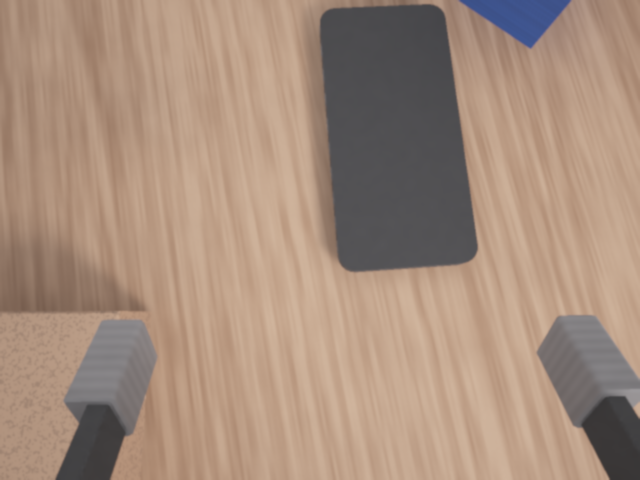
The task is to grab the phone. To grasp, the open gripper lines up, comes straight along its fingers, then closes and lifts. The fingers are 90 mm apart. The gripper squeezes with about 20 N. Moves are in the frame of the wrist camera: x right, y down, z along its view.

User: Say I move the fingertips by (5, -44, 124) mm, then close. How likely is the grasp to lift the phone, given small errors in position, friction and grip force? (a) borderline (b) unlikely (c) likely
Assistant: b
